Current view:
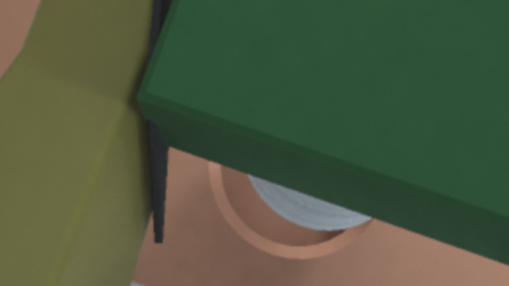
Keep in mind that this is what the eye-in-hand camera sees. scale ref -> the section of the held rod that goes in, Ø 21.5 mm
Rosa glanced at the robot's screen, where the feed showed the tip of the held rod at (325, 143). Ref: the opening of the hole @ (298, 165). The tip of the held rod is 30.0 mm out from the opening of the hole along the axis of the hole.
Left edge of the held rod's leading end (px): (241, 143)
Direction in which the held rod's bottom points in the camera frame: [0.00, 0.33, 0.94]

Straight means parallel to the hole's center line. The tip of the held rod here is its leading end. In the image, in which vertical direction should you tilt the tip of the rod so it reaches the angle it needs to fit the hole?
Up

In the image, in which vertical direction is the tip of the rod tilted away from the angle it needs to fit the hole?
Down
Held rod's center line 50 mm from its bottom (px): (373, 56)
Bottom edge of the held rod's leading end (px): (328, 230)
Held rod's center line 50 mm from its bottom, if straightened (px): (381, 75)
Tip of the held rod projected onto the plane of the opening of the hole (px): (307, 165)
